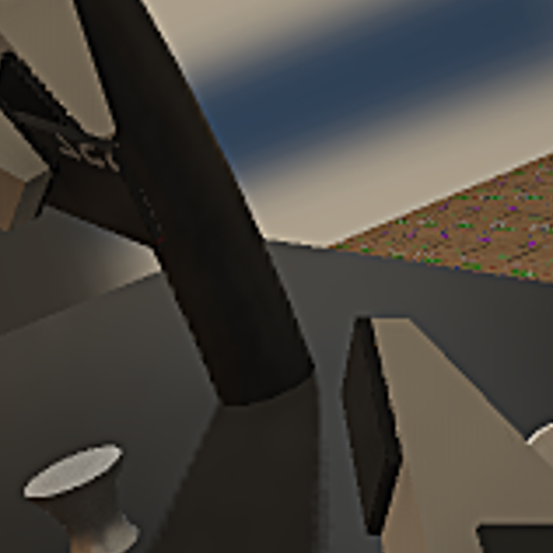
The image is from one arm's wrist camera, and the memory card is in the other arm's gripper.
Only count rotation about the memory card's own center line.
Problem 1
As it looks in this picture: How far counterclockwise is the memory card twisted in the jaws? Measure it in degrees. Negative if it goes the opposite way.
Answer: 16
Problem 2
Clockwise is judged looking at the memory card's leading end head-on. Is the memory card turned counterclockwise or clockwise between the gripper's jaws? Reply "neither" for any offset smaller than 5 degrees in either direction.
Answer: Counterclockwise
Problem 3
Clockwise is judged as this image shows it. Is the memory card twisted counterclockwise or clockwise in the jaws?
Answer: Counterclockwise
